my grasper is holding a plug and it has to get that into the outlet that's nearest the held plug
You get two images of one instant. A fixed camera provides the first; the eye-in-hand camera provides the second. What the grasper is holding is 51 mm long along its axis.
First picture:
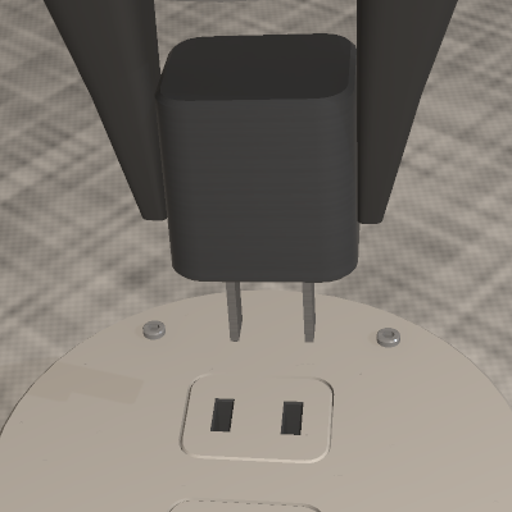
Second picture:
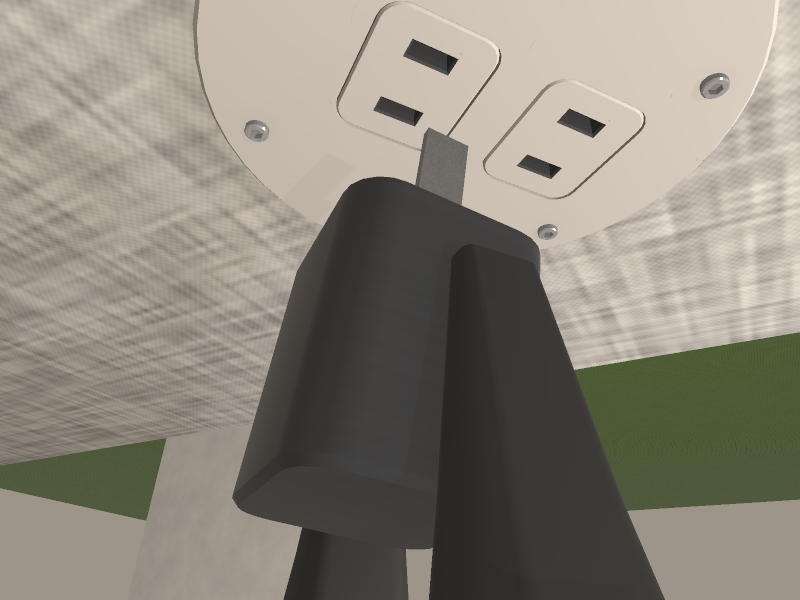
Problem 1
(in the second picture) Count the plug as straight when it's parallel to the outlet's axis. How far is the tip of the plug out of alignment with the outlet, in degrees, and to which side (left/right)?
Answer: 6 degrees, right
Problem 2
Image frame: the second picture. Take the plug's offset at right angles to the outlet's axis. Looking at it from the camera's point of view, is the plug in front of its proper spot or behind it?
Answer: front
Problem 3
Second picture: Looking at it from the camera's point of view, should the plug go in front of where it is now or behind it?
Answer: behind
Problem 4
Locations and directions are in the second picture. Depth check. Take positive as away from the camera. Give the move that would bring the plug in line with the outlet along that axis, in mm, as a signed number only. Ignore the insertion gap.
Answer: +3.1
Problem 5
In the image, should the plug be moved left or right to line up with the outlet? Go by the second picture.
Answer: Left
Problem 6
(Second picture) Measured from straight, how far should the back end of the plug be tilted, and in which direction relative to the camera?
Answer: 2°, away from the camera
